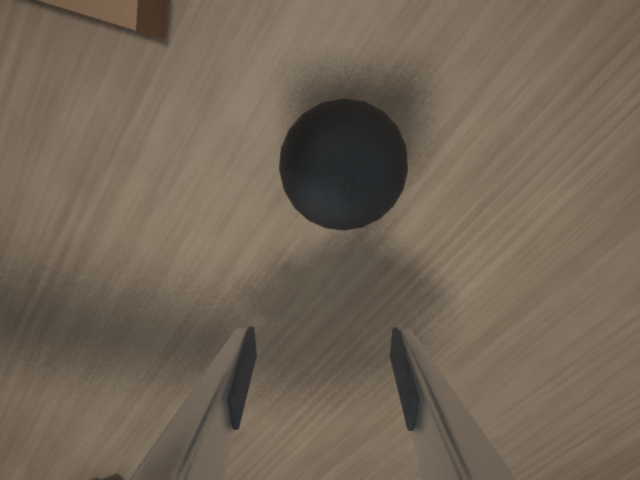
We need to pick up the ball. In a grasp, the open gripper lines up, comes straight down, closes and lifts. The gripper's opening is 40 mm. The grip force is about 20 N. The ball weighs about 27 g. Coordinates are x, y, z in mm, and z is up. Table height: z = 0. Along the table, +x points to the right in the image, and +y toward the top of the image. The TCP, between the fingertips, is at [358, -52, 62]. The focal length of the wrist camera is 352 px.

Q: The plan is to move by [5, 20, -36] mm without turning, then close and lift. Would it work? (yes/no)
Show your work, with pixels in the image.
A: Open fingertips: [282, 230] and [391, 230]
Their height above the table: 26 mm
Way in: clear.
The fingers overlap it by 10 mm from their tips.
They meet a corner or a slope.
That's too steep for friction to hold.
Answer: no

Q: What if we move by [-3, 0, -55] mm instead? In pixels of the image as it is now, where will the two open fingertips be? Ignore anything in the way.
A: [269, 257] and [361, 257]

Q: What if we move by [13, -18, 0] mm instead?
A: [301, 385] and [427, 386]

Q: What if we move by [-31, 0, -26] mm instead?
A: [184, 292] and [293, 292]

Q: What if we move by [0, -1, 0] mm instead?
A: [256, 343] and [390, 343]

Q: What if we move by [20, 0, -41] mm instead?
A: [322, 273] and [422, 273]

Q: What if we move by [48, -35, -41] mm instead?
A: [387, 340] and [477, 341]
